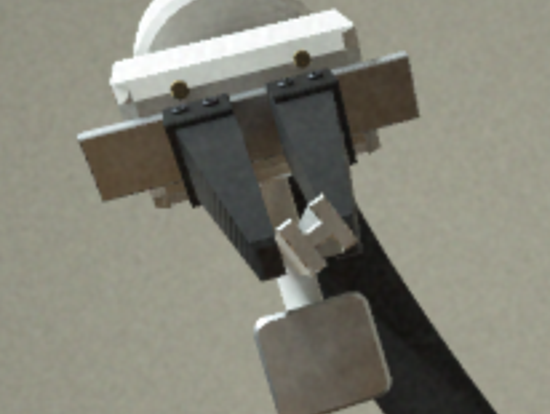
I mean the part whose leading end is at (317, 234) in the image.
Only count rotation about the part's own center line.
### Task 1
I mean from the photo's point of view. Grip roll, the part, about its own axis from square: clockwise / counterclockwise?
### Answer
counterclockwise
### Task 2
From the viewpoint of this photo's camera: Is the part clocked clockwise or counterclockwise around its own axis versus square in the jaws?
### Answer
counterclockwise
